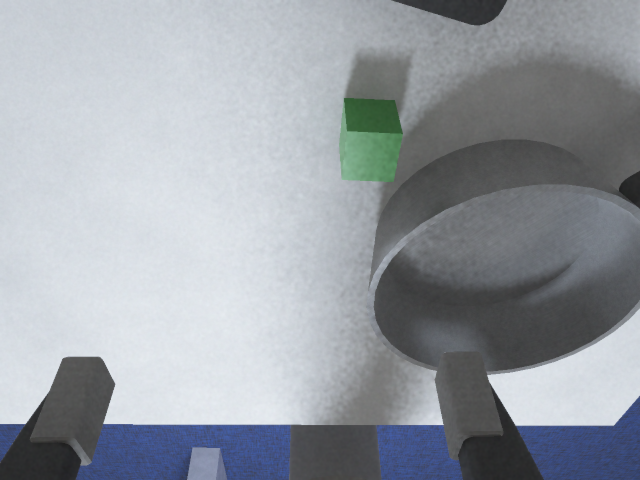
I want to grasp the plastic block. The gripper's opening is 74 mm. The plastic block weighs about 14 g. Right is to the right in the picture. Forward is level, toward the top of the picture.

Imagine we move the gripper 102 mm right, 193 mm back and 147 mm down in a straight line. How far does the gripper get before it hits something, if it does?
About 202 mm
